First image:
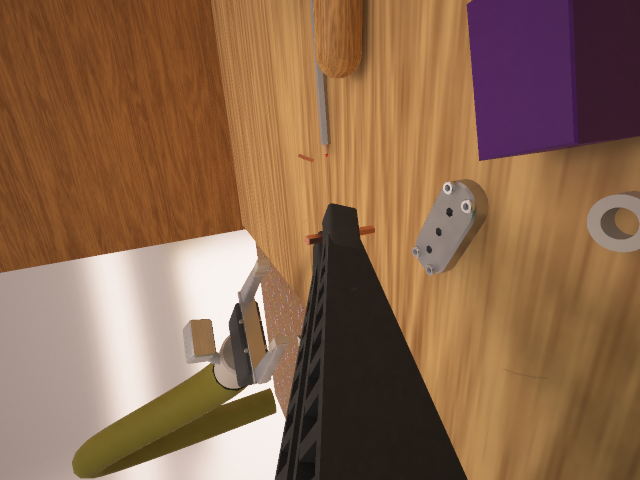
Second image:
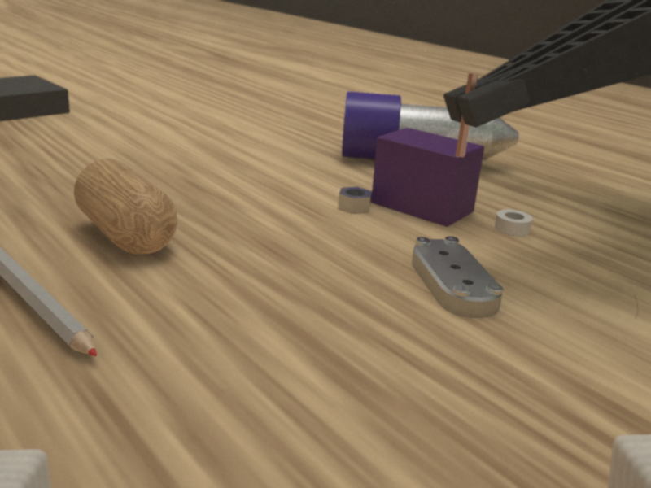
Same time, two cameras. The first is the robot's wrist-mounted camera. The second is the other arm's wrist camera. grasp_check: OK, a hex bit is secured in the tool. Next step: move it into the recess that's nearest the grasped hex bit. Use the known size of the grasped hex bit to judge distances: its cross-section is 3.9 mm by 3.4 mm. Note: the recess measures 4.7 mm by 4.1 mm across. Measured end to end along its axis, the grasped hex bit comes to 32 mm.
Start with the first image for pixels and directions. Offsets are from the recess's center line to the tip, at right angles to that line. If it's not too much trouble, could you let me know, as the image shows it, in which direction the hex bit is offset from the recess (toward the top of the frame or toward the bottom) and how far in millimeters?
Toward the bottom of the frame, 0.7 mm

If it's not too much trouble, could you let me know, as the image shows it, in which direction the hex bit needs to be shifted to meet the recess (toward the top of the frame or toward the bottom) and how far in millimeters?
Toward the top of the frame, 0.7 mm

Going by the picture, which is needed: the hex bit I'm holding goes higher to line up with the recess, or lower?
higher

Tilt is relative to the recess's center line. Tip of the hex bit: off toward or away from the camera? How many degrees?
Away, 8.7°

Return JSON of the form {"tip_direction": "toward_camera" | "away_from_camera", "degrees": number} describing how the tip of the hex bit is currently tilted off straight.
{"tip_direction": "away_from_camera", "degrees": 8.7}

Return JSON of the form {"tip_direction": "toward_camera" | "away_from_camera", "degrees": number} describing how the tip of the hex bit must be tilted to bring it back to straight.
{"tip_direction": "toward_camera", "degrees": 8.7}

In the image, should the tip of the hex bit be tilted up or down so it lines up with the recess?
up
